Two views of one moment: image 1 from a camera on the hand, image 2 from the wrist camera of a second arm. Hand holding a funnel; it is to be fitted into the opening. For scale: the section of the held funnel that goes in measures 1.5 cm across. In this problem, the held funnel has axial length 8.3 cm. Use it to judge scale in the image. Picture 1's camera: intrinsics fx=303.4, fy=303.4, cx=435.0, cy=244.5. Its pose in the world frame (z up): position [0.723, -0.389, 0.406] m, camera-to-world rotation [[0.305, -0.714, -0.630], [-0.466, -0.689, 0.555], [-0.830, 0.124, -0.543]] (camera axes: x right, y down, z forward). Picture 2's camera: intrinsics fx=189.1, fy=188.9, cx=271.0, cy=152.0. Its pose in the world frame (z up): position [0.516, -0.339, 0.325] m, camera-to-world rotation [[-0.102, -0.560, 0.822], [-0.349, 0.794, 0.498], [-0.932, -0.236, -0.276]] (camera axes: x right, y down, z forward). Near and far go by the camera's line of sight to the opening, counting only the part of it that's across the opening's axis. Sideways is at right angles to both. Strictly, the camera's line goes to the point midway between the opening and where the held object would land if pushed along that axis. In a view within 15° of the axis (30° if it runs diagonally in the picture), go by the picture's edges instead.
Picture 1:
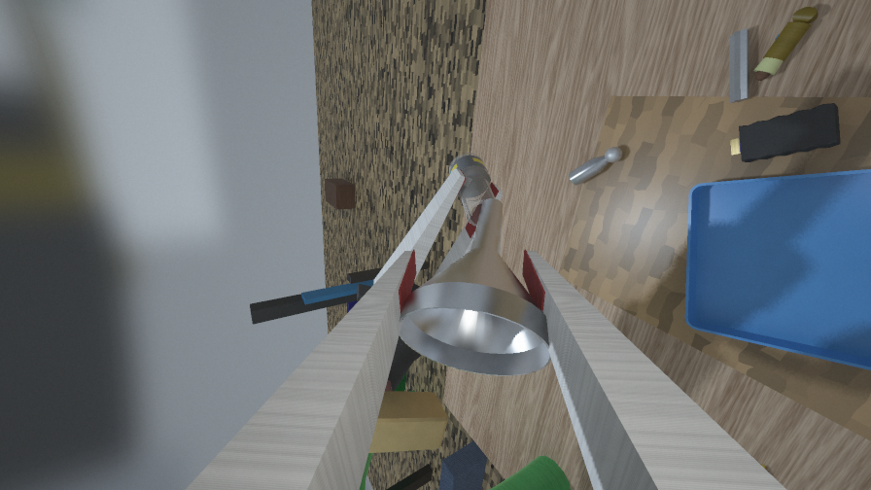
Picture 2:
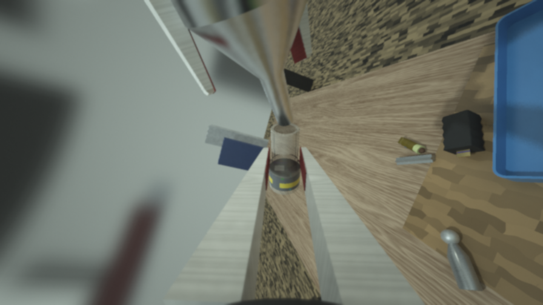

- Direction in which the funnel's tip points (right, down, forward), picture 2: [0.29, 0.63, 0.72]
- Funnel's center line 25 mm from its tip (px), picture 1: (487, 238)
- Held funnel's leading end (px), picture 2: (285, 120)
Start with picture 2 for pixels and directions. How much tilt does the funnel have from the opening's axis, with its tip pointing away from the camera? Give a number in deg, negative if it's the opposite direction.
15
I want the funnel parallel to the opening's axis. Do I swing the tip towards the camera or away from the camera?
Towards
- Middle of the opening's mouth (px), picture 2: (285, 128)
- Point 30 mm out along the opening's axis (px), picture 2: (285, 83)
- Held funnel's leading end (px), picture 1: (492, 206)
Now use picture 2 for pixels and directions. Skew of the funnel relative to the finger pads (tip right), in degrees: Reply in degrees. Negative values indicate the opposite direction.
10
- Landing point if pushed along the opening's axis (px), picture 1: (491, 204)
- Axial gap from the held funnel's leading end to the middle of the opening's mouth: 2 mm
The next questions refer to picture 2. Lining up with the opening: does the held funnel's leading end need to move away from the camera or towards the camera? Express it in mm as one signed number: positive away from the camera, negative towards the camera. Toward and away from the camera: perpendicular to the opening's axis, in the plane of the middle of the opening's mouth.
-8
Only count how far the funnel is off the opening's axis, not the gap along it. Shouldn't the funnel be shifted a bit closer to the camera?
Yes
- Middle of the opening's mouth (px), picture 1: (483, 214)
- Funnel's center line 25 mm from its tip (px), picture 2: (276, 90)
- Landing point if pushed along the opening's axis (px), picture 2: (285, 123)
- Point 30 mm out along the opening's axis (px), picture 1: (496, 249)
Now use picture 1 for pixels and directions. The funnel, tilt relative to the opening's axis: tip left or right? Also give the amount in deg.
21° right
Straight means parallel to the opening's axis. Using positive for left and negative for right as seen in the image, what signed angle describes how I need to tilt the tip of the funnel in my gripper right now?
21°
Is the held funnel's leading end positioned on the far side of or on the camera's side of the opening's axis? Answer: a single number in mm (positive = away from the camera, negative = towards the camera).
-5
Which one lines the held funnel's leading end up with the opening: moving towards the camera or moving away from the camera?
Away
